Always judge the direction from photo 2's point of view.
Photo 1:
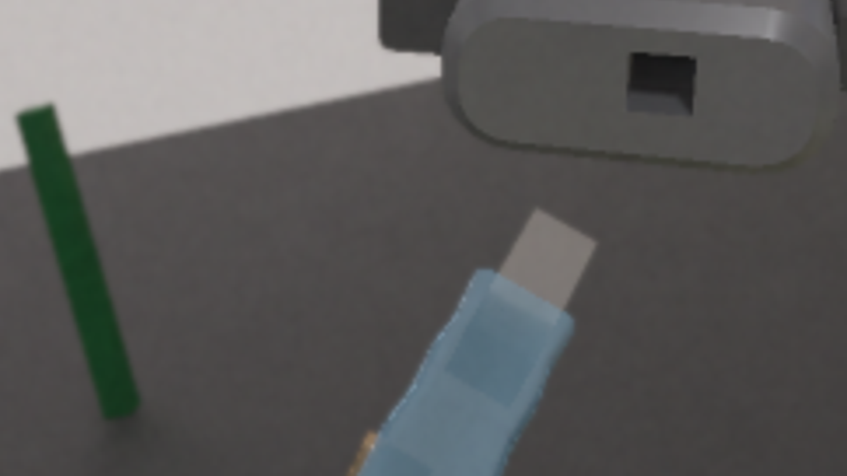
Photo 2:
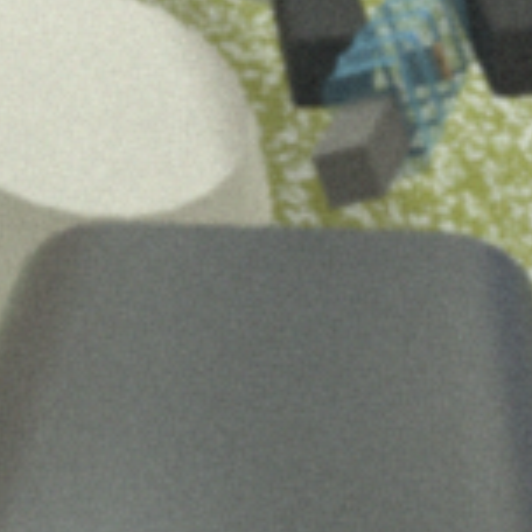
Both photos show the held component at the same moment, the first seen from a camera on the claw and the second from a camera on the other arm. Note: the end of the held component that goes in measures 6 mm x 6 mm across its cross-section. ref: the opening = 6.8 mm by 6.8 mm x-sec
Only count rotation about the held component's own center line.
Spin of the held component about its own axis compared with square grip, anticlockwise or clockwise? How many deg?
19° anticlockwise

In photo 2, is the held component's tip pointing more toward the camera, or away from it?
toward
